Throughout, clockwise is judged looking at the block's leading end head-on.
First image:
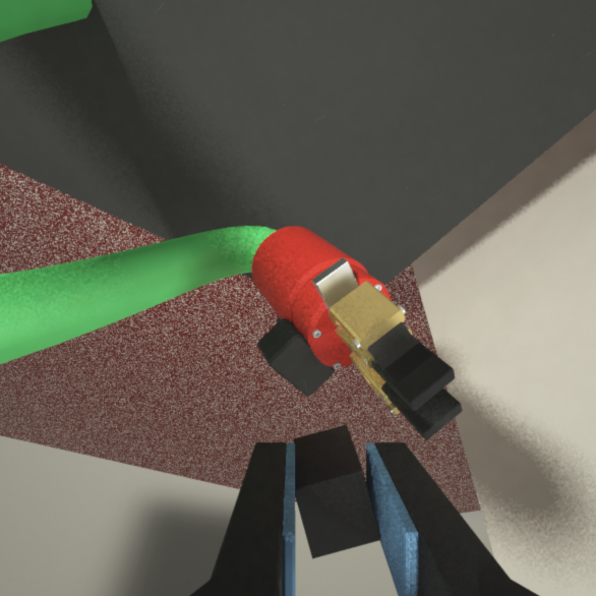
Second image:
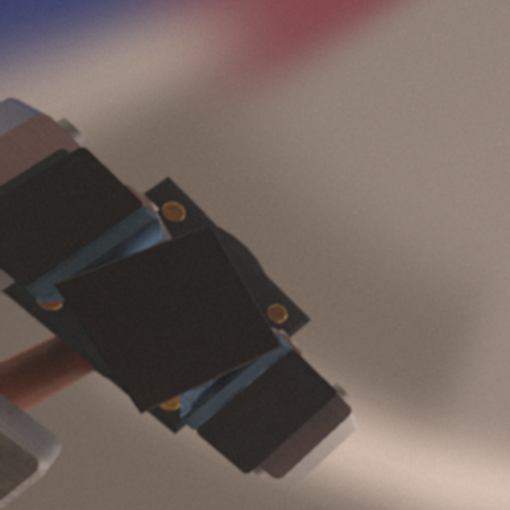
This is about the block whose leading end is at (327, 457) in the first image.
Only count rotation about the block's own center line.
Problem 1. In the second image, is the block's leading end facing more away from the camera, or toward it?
Toward
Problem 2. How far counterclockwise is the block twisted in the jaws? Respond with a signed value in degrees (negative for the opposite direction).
-15
